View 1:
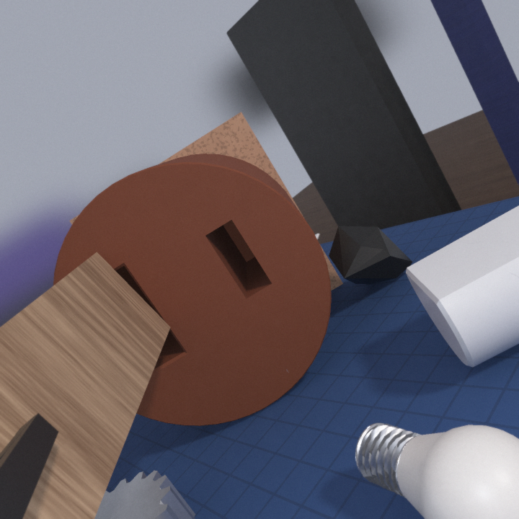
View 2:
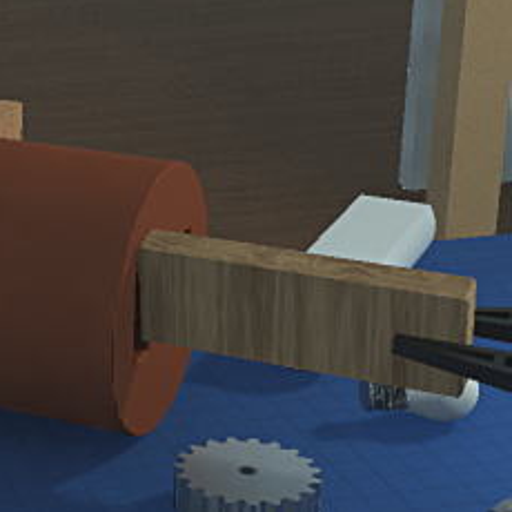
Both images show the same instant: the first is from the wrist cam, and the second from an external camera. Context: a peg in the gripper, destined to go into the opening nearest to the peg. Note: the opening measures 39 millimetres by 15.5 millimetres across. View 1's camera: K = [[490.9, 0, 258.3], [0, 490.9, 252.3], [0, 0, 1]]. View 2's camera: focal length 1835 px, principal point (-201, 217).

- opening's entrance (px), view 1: (136, 321)
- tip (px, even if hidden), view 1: (121, 301)
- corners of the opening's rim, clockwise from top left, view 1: (87, 288), (123, 266), (184, 352), (149, 373)
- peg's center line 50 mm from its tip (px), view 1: (73, 364)
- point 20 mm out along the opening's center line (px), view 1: (123, 344)
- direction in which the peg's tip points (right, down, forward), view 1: [-0.02, -0.23, 0.97]
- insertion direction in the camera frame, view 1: [-0.02, -0.23, 0.97]
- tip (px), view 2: (143, 284)
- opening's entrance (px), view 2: (143, 307)
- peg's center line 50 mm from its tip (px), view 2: (285, 308)
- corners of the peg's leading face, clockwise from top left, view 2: (148, 232), (150, 318), (139, 334), (136, 248)
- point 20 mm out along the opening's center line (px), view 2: (198, 317)
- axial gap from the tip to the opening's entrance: 0.2 mm
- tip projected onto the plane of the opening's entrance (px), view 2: (143, 283)
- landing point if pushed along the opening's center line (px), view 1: (121, 301)

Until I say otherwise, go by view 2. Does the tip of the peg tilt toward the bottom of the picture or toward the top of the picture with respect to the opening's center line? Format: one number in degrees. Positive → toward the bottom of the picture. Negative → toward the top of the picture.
0

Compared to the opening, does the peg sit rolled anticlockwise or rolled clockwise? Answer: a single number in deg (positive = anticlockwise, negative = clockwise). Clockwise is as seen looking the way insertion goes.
9

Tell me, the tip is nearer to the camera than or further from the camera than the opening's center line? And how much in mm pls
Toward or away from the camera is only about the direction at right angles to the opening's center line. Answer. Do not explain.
nearer, 4.0 mm

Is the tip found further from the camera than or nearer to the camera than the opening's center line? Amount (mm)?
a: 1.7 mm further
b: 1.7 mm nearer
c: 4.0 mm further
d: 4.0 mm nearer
d

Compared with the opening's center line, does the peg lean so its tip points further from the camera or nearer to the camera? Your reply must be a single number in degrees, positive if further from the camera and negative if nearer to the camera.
0

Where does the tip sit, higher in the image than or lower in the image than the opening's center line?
higher

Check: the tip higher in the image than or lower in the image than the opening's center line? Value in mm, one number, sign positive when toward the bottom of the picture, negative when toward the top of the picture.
-8.3

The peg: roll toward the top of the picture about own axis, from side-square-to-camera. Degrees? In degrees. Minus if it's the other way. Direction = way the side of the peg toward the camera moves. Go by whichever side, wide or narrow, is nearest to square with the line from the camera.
-33

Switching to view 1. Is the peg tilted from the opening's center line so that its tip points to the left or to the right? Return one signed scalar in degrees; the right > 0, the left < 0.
0

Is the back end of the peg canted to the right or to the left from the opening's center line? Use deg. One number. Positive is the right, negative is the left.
0
